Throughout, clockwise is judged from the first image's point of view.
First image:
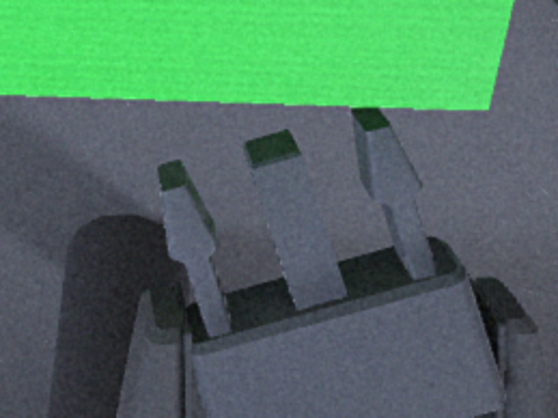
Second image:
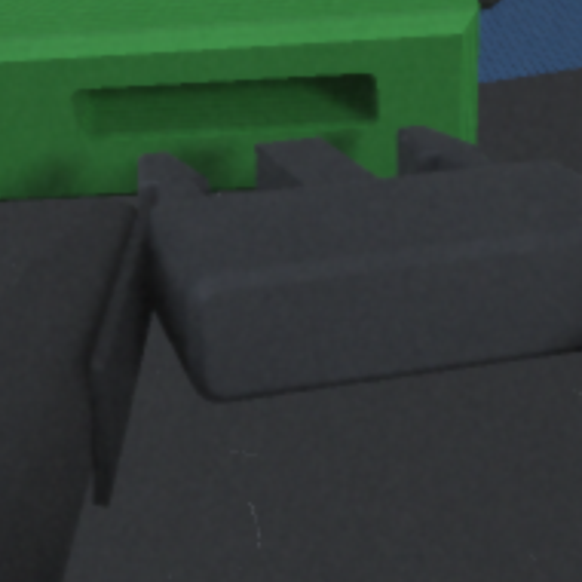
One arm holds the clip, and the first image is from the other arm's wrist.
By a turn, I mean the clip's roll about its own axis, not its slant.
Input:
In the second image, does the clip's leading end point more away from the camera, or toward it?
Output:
away
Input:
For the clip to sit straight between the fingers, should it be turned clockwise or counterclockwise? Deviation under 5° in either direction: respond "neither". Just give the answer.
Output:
neither
